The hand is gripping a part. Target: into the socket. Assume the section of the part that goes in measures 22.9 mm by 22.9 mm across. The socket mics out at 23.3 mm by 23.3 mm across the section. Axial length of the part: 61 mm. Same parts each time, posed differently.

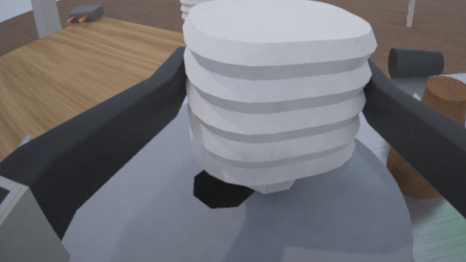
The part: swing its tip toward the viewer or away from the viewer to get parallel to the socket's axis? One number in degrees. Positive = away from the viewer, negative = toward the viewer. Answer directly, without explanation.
3

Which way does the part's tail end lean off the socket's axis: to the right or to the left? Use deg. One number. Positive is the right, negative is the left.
4

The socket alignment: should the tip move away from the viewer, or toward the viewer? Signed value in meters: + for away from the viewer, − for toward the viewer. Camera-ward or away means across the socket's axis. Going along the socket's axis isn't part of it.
-0.0013

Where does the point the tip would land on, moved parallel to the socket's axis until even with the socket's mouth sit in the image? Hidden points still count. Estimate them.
(267,178)

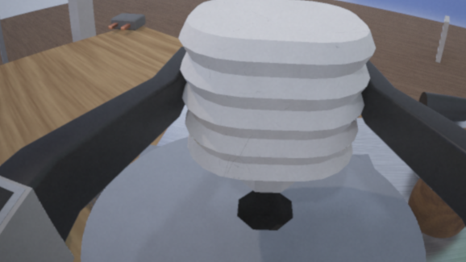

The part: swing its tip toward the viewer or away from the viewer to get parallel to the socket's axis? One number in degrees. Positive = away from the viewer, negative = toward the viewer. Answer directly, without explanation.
0

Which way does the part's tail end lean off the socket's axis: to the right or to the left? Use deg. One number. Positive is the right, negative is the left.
0

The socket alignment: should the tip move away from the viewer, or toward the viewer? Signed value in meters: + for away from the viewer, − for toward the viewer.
0.0000

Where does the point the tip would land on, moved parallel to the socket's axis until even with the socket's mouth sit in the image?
(265,208)

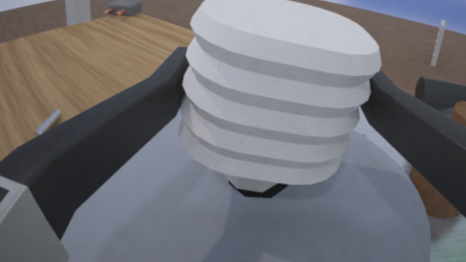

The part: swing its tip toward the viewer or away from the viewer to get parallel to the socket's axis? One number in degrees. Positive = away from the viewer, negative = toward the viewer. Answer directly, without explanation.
-1

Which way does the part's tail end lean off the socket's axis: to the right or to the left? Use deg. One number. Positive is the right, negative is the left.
8

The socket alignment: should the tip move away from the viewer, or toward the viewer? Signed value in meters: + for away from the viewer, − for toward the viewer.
0.0031

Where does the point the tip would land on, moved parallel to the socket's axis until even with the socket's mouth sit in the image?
(250,181)

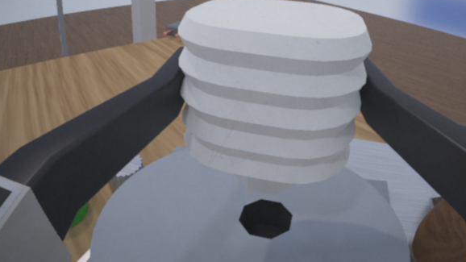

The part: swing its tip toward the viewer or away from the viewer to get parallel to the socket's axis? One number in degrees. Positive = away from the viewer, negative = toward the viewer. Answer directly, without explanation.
0

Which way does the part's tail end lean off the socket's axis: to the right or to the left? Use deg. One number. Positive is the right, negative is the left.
0

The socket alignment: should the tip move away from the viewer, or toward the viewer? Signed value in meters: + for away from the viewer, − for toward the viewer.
0.0059

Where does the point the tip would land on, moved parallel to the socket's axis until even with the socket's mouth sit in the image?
(262,227)

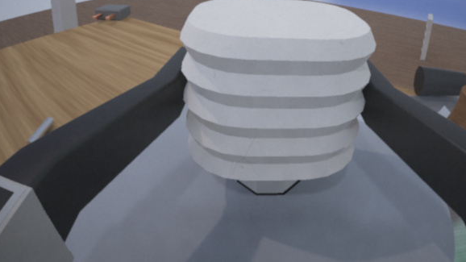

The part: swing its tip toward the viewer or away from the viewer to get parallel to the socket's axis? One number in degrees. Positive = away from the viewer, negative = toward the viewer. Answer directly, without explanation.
0

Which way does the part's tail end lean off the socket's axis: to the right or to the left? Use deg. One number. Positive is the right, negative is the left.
0

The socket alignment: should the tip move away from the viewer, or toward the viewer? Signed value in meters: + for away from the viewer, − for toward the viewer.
-0.0001

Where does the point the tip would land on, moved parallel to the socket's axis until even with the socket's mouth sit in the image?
(267,173)
